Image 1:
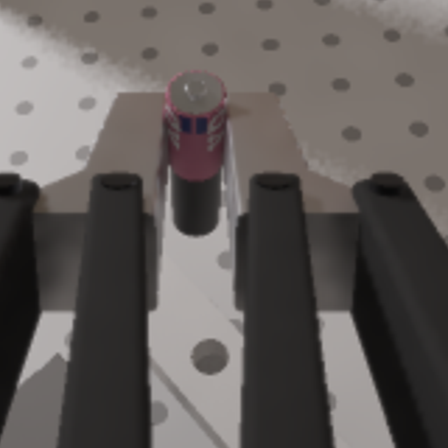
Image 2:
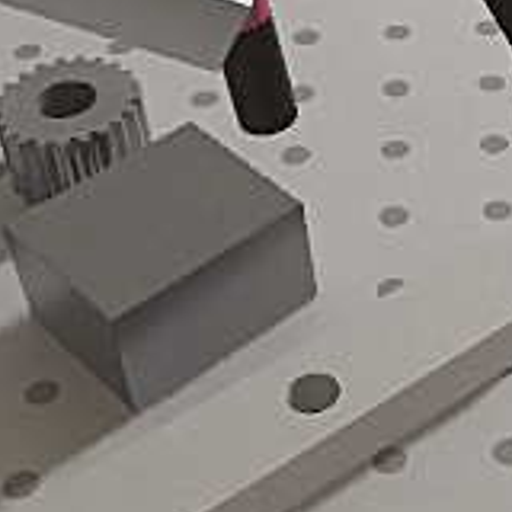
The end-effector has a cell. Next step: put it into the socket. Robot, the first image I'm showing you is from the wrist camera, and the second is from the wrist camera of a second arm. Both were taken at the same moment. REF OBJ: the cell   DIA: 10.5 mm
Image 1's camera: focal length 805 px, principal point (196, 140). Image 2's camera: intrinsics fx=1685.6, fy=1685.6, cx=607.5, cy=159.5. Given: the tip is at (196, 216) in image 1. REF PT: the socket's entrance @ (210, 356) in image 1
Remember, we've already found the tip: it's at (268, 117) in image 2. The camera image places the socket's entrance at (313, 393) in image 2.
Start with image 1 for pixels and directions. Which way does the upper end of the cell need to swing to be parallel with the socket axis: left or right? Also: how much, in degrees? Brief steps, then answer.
Tip at (196, 216)
30 mm back along its center line: (196, 138)
If it were straight, that would be at (186, 129)
The difference has a component of 8.0 px right
At about 5.32 px/mm, that's 8.0 / 5.32 = 1.5 mm
Its upper end leans asin(1.5 / 30) = 3° that way, so its tip points left
Answer: Left, 3 degrees
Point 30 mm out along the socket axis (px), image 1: (205, 308)
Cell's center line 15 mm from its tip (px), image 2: (249, 51)
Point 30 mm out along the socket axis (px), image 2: (294, 287)
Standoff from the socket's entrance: 71.6 mm
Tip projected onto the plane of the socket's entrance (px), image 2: (316, 393)
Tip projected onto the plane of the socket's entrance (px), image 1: (210, 354)
